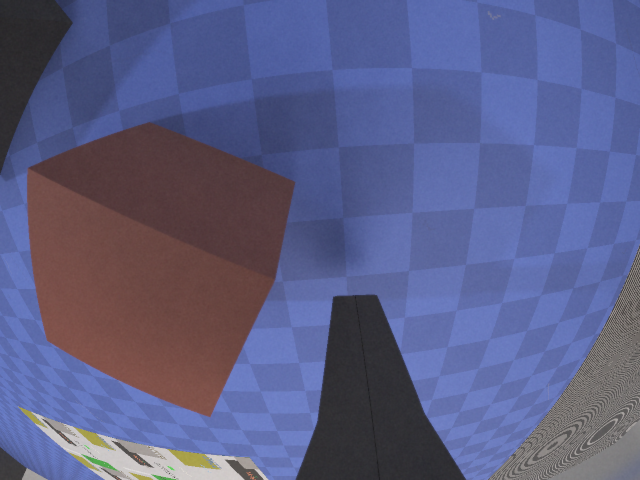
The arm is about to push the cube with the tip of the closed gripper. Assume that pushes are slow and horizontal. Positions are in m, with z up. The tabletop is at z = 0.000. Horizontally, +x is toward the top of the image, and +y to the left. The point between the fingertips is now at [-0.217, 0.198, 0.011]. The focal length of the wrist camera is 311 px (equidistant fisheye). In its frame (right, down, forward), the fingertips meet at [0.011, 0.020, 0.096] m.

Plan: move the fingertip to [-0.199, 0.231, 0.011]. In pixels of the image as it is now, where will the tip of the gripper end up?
[240, 253]

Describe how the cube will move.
It slides along with almost no turn.
